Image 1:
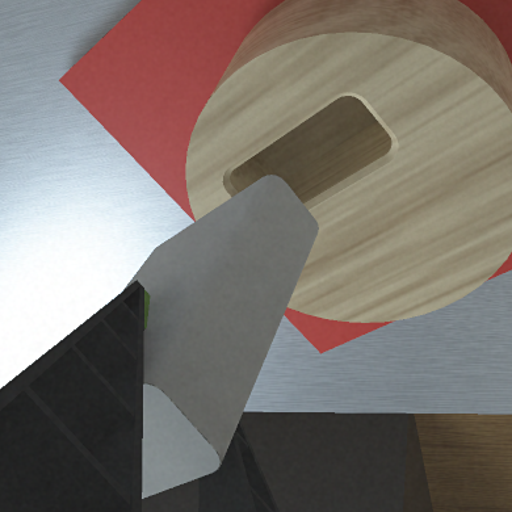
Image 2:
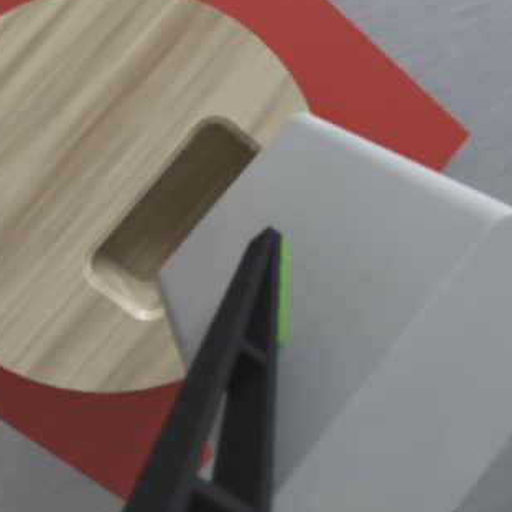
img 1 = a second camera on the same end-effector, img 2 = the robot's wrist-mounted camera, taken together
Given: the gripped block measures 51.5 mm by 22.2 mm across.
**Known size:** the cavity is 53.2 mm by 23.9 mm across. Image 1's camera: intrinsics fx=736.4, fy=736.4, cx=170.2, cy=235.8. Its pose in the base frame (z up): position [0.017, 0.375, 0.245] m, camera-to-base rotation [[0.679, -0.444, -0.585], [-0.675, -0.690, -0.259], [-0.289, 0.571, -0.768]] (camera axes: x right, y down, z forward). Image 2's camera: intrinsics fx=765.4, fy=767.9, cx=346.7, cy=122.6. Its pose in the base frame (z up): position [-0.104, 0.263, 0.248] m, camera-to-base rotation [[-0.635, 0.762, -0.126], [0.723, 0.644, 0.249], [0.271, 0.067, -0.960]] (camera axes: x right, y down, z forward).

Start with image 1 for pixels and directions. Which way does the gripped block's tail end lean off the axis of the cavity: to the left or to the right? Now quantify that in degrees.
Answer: 5 deg left

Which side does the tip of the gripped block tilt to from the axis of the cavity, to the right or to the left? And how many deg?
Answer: 5 deg right

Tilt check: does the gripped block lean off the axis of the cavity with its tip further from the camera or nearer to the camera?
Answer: further

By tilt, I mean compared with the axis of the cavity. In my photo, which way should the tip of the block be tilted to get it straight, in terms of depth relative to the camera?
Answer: Toward the camera

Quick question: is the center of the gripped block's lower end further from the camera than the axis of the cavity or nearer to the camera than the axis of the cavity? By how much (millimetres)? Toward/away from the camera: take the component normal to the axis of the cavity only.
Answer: 7.8 mm further

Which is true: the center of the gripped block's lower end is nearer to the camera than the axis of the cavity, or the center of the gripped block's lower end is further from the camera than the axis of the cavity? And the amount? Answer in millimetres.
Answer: 7.8 mm further
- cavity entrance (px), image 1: (305, 165)
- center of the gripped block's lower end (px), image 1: (230, 243)
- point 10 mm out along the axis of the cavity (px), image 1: (301, 181)
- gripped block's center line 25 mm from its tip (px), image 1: (202, 289)
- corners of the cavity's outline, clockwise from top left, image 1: (222, 179), (350, 91), (398, 149), (267, 228)
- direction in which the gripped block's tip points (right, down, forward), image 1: [0.36, -0.48, 0.80]
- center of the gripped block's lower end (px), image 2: (260, 222)
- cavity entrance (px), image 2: (183, 217)
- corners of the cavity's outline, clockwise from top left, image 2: (213, 115), (278, 170), (152, 320), (81, 268)
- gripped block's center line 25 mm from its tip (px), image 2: (292, 256)
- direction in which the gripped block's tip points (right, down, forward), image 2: [-0.35, -0.15, 0.92]
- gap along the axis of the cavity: 41.1 mm
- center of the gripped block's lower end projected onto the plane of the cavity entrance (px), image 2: (236, 193)
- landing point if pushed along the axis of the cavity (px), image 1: (258, 171)
